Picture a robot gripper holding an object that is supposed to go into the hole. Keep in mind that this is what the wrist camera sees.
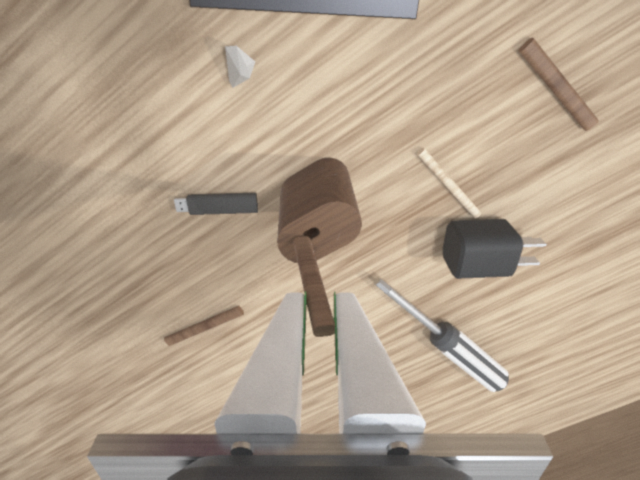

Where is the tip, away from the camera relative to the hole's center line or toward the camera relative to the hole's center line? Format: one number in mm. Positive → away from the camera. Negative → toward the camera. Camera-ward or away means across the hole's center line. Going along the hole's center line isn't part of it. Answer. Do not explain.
2.3
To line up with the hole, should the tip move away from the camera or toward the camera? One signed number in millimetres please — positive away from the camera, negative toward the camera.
-2.3
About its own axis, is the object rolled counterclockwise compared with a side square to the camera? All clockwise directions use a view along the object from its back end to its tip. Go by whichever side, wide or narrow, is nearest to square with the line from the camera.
no
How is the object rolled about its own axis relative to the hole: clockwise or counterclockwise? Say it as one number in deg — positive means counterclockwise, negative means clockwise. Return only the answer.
-31
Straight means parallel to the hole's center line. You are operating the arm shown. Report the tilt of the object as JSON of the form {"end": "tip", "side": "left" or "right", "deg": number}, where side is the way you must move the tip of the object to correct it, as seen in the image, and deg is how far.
{"end": "tip", "side": "right", "deg": 6}
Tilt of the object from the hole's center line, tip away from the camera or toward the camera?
away
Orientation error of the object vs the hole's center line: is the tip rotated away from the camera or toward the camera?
away
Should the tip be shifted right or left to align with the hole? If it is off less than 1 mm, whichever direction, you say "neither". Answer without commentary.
right
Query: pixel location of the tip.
x=301, y=241
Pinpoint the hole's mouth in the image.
x=311, y=234
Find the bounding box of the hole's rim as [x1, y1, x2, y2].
[302, 227, 319, 240]
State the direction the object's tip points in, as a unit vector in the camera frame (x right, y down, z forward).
[-0.16, -0.48, 0.86]
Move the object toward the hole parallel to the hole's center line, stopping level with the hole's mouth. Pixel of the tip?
x=301, y=238
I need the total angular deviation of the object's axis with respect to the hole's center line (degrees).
7
